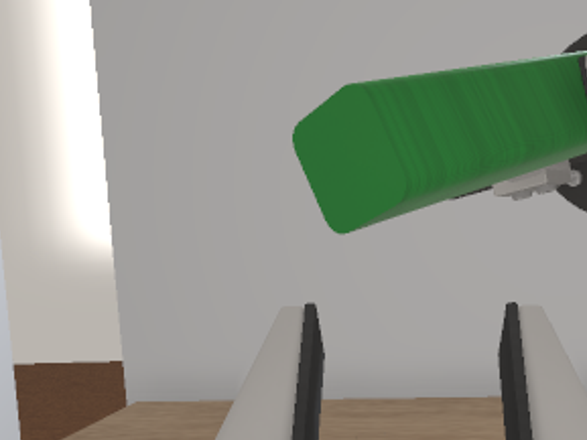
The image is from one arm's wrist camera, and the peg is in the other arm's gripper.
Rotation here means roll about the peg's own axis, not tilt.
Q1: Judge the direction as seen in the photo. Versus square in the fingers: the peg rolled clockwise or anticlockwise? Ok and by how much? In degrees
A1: Anticlockwise, 10°
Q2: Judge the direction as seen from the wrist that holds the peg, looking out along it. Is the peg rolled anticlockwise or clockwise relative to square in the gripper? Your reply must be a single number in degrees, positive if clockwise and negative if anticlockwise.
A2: 10
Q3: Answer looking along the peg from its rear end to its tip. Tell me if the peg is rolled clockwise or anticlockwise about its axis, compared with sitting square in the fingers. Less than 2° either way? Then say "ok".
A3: Clockwise
